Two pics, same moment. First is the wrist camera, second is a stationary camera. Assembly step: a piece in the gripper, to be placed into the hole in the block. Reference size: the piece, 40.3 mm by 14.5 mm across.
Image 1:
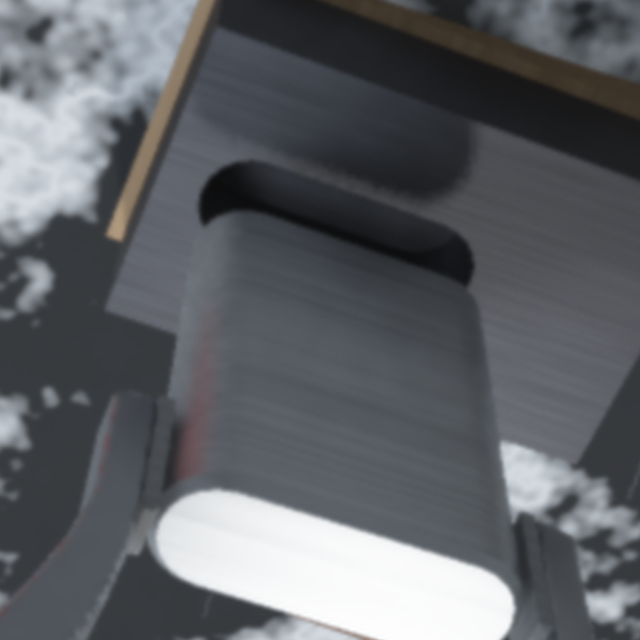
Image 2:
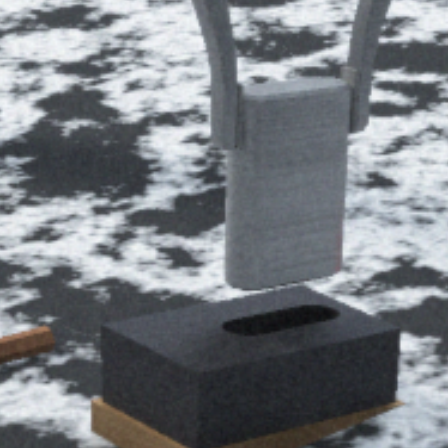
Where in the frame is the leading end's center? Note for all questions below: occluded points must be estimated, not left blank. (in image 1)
(337, 286)
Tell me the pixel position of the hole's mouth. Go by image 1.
(337, 237)
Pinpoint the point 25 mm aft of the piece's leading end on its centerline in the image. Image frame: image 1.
(337, 396)
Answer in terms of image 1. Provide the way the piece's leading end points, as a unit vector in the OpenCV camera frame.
[-0.02, -0.43, 0.90]
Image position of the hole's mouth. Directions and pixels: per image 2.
(281, 319)
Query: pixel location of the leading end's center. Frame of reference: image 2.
(283, 277)
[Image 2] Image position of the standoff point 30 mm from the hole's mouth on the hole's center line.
(285, 221)
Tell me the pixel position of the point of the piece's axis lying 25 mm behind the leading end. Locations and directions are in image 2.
(286, 194)
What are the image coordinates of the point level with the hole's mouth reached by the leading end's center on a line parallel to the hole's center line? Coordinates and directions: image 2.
(281, 319)
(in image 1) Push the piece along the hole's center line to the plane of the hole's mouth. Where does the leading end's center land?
(337, 237)
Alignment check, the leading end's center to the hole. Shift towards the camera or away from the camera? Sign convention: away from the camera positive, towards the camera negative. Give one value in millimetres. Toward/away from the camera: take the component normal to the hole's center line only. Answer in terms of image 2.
0
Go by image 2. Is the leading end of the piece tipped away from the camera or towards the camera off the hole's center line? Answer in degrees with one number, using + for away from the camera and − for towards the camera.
0
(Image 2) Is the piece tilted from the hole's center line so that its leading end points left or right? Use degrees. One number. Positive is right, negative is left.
0
